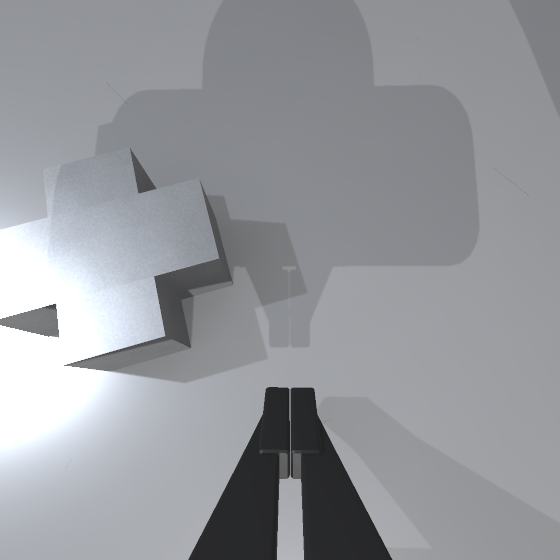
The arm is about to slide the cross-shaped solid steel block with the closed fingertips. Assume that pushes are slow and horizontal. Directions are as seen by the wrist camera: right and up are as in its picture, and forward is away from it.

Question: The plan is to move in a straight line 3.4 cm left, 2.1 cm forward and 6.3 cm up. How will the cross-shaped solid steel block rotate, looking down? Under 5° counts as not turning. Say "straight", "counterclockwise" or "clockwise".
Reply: counterclockwise
